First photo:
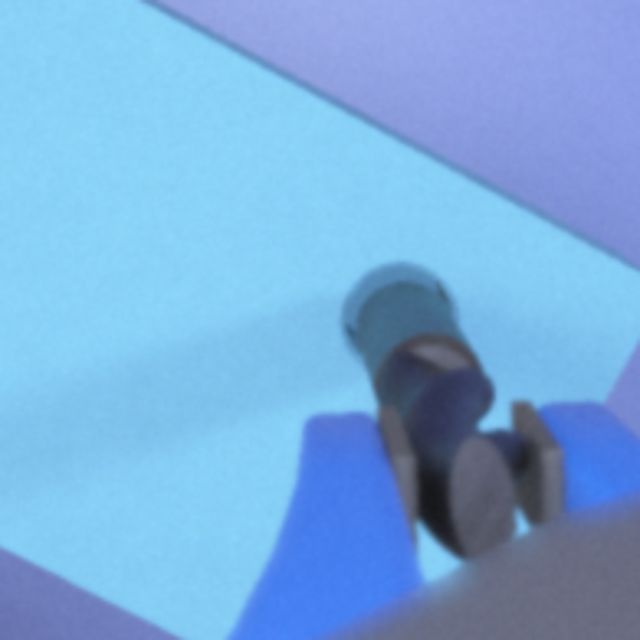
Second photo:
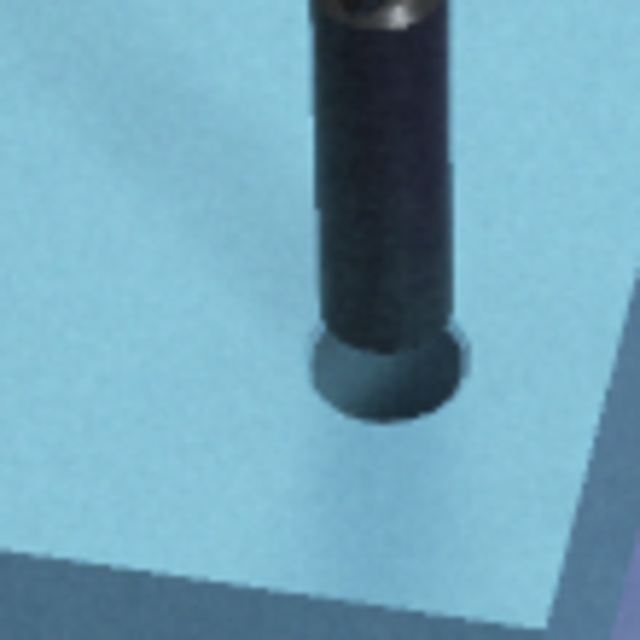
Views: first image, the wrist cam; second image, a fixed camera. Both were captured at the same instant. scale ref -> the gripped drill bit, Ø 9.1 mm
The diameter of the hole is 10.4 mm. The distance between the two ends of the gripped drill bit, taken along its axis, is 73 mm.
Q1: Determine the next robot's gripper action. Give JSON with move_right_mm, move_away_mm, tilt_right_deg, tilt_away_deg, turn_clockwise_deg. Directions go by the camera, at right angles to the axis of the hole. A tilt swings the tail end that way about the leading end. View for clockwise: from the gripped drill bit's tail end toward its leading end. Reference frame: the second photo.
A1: {"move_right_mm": -0.1, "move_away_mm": -0.1, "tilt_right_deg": 0, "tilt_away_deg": 0, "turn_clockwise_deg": 0}
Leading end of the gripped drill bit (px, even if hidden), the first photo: (403, 327)
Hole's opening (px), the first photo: (400, 321)
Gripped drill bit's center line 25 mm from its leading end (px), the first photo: (424, 373)
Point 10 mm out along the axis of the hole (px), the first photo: (407, 337)
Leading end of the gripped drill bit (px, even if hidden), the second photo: (386, 312)
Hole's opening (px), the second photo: (386, 359)
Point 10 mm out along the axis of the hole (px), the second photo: (384, 258)
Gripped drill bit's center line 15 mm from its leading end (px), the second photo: (383, 158)
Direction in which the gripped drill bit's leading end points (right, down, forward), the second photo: [0.03, 0.62, 0.79]
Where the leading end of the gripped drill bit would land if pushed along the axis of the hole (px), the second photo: (387, 358)
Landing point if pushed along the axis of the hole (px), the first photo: (399, 319)

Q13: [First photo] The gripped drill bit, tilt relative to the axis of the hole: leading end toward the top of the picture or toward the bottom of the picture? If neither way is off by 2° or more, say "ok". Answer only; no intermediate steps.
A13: ok

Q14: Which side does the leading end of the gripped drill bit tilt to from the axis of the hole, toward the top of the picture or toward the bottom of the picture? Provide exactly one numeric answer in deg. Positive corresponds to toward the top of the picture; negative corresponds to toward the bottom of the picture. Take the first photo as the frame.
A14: 0

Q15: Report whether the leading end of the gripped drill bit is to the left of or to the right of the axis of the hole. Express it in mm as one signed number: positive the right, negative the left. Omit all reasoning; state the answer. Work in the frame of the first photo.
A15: -0.1
